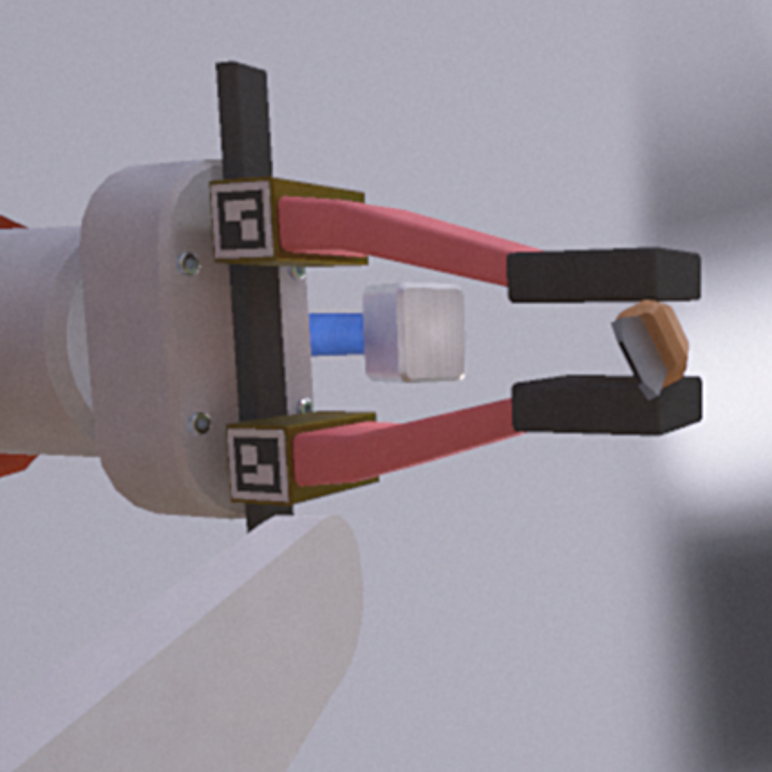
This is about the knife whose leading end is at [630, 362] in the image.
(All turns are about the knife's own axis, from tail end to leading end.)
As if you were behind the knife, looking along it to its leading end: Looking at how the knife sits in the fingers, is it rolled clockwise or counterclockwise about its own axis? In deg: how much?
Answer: 25 deg clockwise
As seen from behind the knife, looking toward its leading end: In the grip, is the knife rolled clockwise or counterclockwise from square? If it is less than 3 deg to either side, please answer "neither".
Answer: Clockwise
